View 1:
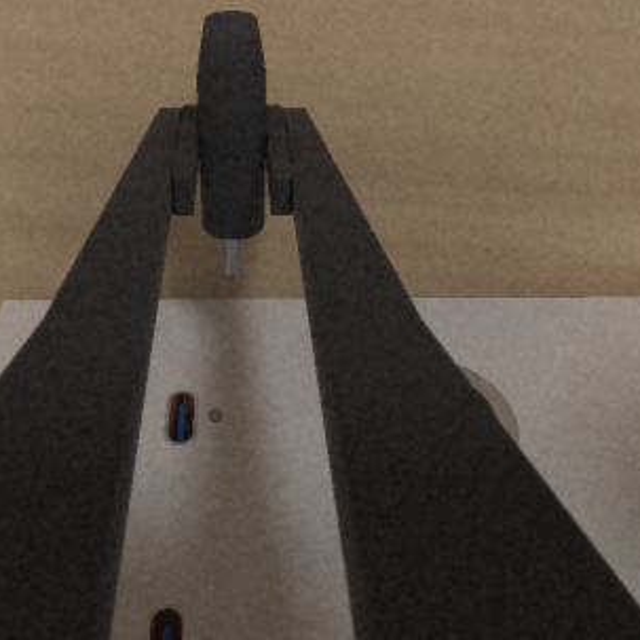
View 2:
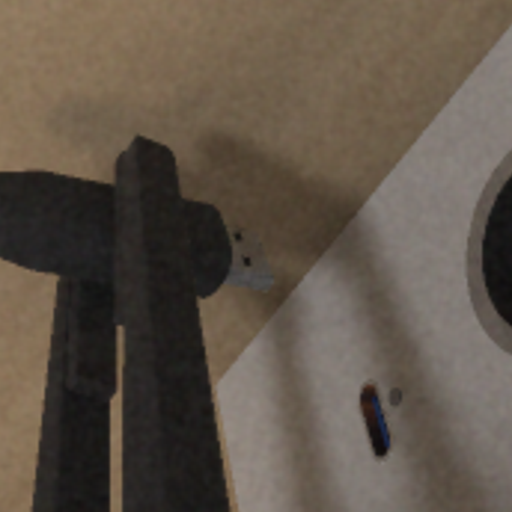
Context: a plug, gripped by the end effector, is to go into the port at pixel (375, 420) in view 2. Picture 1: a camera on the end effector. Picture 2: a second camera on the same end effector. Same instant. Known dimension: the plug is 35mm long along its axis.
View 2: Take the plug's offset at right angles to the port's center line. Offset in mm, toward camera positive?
-4.1 mm

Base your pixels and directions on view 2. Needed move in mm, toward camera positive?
4.1 mm

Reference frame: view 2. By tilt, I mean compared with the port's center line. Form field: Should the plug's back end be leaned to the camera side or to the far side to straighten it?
The back end should be leaned 5° to the far side.

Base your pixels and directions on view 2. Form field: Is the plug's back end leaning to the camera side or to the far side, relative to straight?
The back end leans 5° to the camera side.

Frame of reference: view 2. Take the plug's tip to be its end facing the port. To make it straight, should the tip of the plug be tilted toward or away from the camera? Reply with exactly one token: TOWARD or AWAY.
TOWARD

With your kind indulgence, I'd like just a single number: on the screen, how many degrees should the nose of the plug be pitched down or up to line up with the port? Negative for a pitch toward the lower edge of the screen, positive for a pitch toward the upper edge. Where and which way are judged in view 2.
-5°

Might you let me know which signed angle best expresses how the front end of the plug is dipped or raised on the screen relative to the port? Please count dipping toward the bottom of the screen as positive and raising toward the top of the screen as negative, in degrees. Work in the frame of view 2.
-5°

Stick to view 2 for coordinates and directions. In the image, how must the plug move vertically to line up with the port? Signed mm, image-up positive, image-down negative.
-14.0 mm
